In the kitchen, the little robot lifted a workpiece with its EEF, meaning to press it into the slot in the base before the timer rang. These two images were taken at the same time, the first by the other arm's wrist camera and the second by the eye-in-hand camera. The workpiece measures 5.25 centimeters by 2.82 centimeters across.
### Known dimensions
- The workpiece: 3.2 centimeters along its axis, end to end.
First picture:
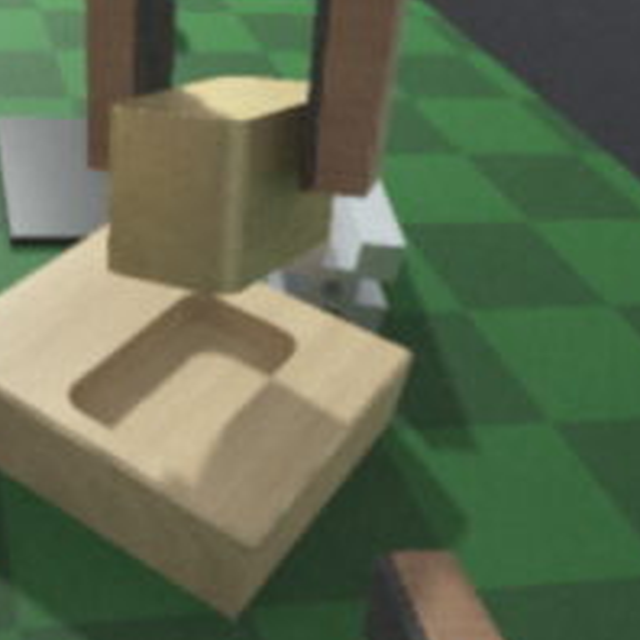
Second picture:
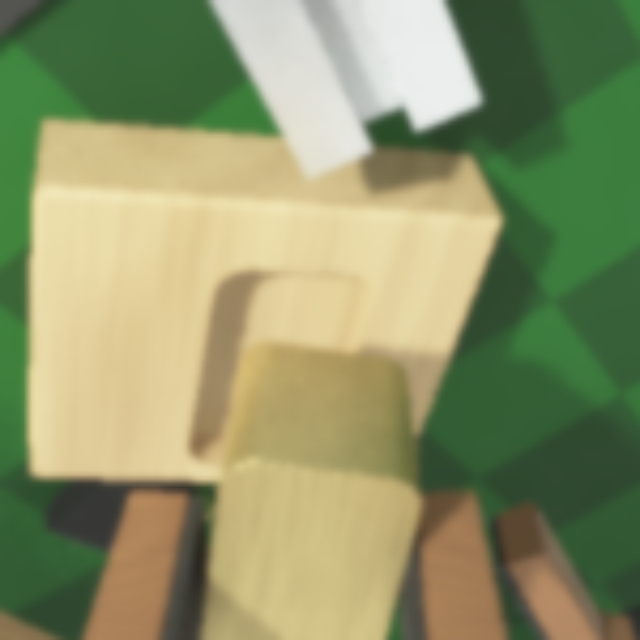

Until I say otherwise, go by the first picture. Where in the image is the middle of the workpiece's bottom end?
[224, 251]
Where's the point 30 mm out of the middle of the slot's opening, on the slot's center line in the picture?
[209, 254]
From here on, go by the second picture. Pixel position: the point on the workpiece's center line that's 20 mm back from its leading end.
[302, 551]
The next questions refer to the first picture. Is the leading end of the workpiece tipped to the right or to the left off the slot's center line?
Right
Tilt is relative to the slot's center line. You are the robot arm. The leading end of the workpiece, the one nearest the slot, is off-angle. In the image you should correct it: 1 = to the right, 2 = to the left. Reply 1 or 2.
2
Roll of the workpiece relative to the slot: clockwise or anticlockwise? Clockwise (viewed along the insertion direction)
Anticlockwise
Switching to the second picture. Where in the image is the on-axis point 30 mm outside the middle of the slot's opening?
[298, 498]
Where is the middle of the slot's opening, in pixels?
[275, 378]
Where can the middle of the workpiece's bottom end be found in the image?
[306, 473]
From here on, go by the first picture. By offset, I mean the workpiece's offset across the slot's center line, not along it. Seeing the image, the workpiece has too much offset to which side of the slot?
The right
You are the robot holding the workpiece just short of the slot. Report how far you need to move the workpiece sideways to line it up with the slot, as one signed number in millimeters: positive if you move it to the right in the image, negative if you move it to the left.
-2.8 mm
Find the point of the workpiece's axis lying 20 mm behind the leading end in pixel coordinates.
[230, 154]
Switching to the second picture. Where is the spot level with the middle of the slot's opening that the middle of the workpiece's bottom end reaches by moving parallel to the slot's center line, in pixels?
[283, 359]
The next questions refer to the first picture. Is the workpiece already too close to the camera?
No
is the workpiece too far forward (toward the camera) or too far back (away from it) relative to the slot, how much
too far back, 4.4 mm
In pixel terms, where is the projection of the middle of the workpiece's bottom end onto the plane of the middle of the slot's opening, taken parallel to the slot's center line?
[202, 358]
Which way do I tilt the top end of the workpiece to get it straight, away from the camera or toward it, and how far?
Toward the camera, 15 degrees
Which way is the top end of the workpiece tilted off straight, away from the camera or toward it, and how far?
Away from the camera, 15 degrees
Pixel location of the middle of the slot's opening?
[187, 367]
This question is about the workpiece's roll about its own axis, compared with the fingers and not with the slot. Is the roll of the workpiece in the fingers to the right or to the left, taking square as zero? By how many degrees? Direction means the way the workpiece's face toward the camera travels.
10° left
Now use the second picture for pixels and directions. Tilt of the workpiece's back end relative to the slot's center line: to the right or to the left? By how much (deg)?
9° left
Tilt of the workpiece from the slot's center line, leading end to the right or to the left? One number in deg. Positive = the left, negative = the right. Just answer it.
-9
